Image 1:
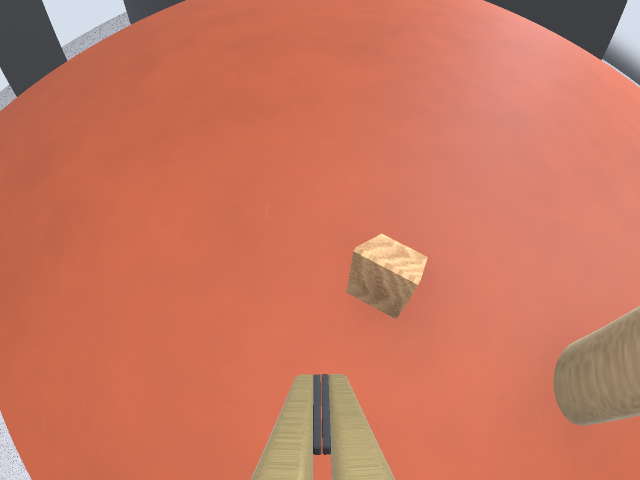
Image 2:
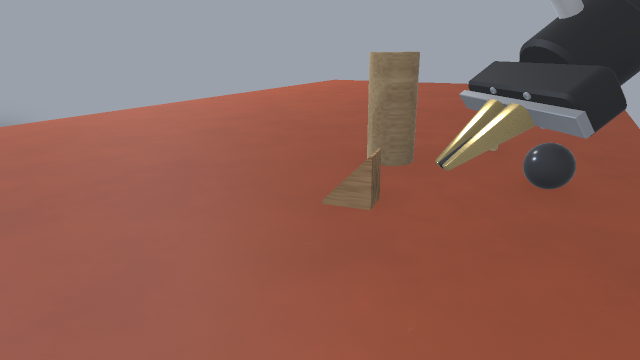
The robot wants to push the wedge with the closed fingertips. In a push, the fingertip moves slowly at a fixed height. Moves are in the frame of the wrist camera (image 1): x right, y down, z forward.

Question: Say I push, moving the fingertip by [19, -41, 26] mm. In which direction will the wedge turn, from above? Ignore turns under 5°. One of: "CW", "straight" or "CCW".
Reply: CW
